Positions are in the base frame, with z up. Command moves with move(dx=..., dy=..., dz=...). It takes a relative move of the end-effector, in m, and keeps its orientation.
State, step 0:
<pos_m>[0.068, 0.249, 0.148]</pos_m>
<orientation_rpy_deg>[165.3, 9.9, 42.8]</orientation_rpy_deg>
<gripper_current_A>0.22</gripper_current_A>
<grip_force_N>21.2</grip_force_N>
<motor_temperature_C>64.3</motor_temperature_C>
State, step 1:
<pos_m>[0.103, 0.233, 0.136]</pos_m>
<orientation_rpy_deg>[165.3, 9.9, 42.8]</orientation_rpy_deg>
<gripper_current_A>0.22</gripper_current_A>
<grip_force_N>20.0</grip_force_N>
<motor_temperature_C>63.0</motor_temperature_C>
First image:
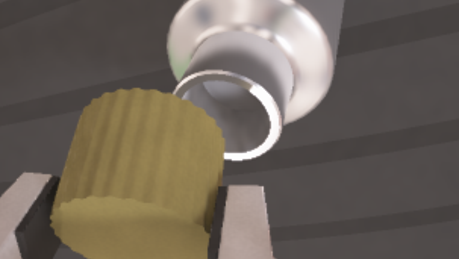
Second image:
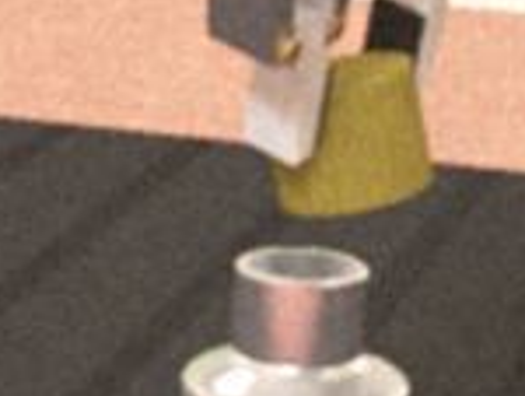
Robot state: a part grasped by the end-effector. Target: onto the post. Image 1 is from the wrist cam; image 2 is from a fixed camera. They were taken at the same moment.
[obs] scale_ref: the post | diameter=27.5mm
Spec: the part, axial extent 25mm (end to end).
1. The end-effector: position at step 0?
[0.068, 0.249, 0.148]
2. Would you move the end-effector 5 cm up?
move(dx=0.000, dy=0.000, dz=0.050)
